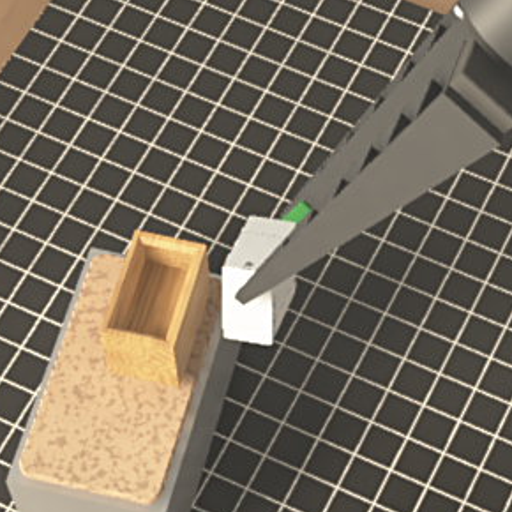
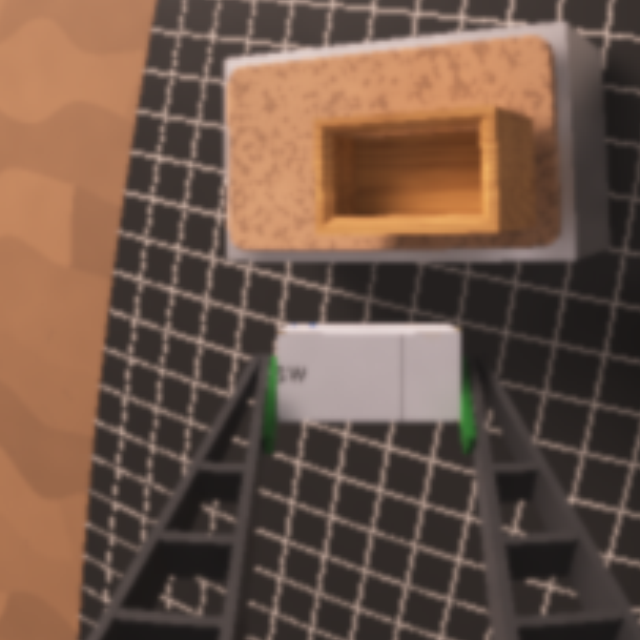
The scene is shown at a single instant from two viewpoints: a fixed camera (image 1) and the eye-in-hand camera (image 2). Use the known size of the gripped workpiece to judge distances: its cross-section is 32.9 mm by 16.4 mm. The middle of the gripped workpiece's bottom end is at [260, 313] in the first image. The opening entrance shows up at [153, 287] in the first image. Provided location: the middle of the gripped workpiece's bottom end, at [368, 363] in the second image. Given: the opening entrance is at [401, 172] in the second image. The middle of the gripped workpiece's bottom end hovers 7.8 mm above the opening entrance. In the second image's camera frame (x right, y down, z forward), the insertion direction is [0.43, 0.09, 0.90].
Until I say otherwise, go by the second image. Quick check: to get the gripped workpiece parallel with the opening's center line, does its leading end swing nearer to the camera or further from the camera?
Nearer

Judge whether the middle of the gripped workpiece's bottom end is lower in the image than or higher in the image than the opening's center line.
Lower

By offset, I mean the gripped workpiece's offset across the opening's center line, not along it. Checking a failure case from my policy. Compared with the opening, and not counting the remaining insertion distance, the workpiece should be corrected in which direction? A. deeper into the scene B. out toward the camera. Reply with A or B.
B
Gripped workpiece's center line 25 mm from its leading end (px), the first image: [260, 253]
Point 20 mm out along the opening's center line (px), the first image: [149, 258]
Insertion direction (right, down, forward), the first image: [-0.03, 0.48, 0.88]
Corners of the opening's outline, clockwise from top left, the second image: [328, 134], [478, 124], [481, 214], [330, 218]
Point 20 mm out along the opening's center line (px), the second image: [361, 169]
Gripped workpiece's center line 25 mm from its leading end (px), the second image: [368, 374]
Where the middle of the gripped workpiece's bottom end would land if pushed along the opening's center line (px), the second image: [384, 357]
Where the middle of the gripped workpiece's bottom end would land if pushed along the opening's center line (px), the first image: [260, 324]

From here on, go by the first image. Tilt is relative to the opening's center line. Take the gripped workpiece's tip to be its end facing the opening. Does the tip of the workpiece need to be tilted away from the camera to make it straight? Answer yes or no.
yes

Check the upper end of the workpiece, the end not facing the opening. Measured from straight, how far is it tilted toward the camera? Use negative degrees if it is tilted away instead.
-26°

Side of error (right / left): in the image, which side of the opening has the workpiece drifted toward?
Right

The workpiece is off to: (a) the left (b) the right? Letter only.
b
